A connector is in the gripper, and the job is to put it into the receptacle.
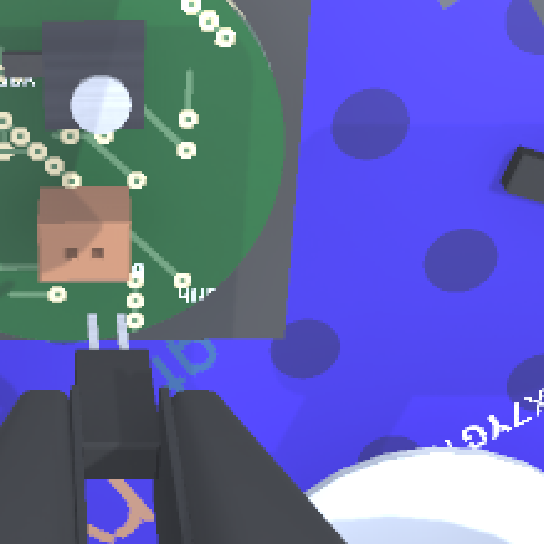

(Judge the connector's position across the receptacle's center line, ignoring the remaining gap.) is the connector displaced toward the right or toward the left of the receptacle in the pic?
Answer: toward the right
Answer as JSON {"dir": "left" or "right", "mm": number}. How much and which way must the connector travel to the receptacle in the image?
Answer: {"dir": "left", "mm": 2.0}
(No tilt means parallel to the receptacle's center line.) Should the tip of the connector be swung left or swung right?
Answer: It should be swung right.
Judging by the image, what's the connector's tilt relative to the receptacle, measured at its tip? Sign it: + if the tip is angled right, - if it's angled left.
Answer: -2°
